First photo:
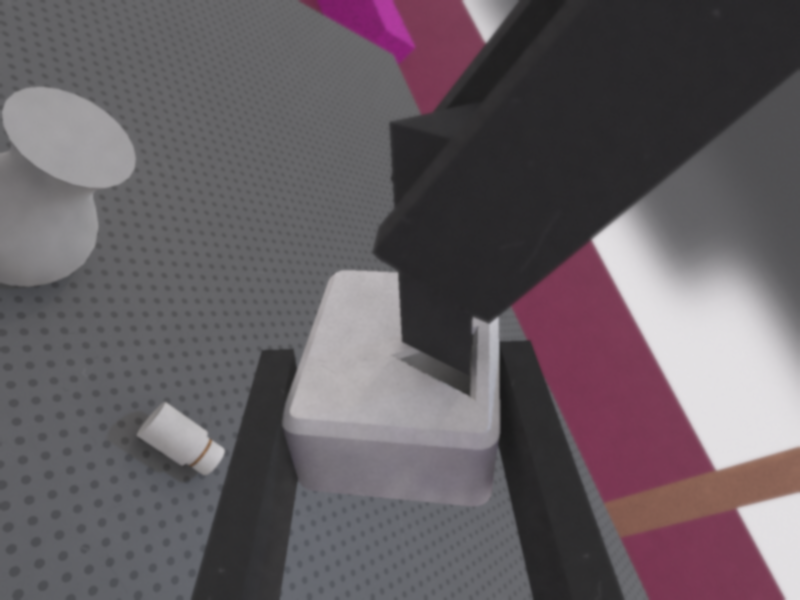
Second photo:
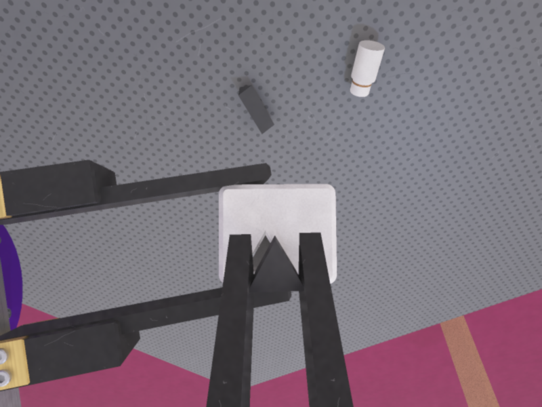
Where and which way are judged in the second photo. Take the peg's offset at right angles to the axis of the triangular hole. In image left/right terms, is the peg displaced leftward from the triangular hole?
No
